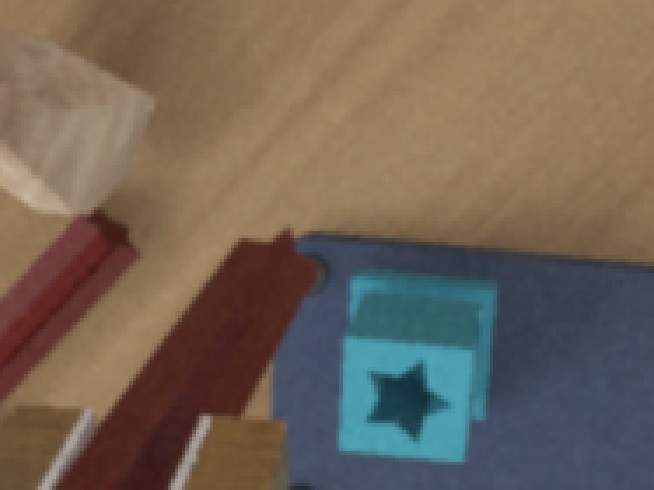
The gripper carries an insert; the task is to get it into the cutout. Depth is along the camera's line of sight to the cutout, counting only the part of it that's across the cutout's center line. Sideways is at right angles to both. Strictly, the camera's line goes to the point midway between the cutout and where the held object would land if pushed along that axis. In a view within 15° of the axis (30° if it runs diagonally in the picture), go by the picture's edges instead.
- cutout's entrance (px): (405, 401)
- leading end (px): (277, 264)
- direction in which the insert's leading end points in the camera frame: [0.04, -0.39, 0.92]
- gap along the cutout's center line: 3 mm
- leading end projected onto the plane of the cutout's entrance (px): (281, 257)
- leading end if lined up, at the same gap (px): (402, 410)

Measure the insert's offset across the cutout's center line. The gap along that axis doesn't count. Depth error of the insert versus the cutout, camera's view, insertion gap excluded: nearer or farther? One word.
nearer

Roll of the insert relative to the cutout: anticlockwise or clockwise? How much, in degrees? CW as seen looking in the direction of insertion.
anticlockwise, 2.5°
